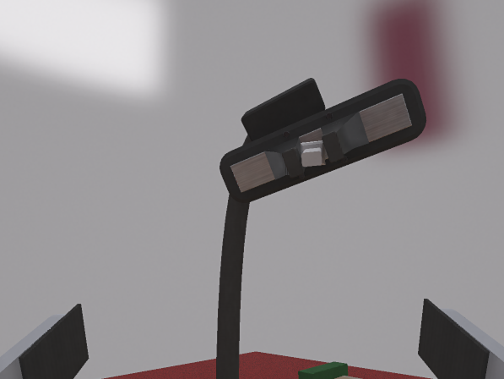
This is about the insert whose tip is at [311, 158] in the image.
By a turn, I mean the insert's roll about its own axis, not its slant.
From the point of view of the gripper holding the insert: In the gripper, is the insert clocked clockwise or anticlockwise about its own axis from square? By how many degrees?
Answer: 16° anticlockwise
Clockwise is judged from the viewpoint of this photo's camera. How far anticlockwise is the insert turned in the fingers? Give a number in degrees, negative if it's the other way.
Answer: -16
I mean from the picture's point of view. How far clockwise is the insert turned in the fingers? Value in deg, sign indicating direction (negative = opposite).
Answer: +16
